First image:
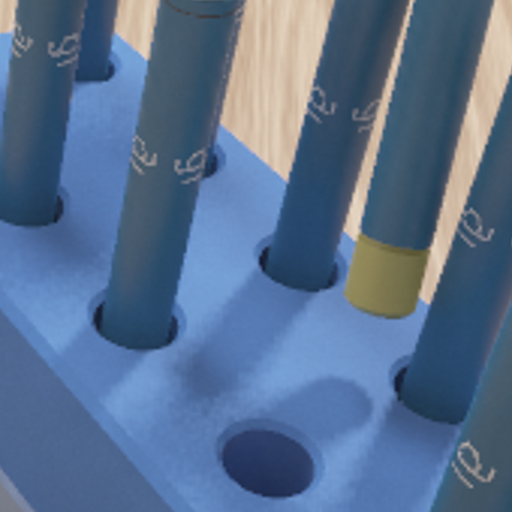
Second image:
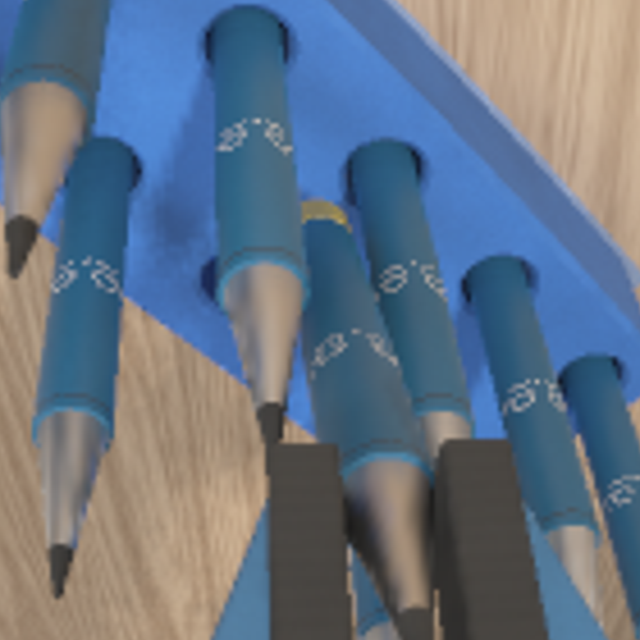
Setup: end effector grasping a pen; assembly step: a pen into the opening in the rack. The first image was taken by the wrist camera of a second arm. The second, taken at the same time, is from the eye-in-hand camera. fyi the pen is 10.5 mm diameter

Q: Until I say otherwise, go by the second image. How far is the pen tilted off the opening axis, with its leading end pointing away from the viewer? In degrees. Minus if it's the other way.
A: 20
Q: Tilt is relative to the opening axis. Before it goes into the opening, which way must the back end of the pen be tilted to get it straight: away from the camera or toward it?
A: The back end must be tilted 20° away from the camera.
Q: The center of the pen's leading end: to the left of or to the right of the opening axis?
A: right
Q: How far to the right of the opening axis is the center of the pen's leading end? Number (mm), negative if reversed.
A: 13.1
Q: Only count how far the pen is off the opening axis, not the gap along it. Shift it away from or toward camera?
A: Away
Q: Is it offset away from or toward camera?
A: Toward
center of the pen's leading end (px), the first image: (377, 307)
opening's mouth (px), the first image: (269, 457)
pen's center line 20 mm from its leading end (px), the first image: (410, 176)
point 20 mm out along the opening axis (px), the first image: (300, 351)
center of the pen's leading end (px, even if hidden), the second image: (315, 230)
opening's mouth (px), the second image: (238, 284)
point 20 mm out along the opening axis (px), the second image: (242, 363)
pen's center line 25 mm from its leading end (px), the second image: (329, 283)
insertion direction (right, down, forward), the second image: [-0.02, -0.71, 0.70]
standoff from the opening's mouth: 13.1 mm
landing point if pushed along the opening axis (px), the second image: (309, 181)
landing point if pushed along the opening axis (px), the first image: (356, 373)
